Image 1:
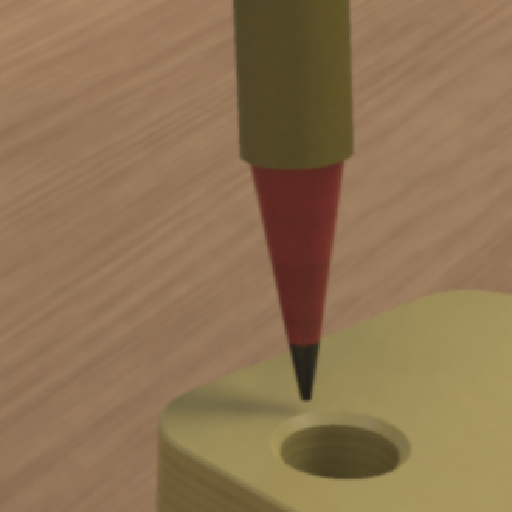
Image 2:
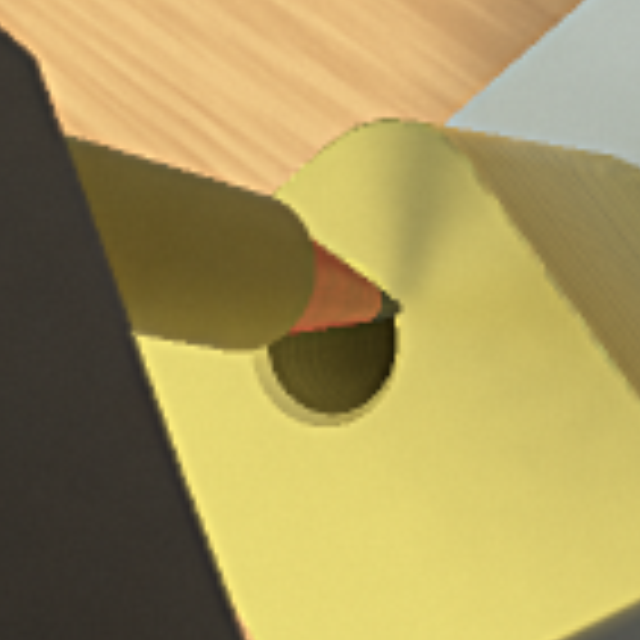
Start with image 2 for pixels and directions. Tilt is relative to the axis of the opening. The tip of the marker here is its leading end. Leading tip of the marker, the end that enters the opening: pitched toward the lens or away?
Away

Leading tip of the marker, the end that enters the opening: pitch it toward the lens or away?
Toward the lens

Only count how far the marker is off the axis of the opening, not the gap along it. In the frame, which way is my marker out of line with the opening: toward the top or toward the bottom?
top

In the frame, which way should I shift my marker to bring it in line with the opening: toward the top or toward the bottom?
bottom

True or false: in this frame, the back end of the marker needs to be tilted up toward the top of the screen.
False

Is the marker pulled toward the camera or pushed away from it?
pulled

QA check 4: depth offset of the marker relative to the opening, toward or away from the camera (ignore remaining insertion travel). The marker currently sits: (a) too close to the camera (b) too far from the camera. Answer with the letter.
a

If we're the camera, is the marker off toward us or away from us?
toward us
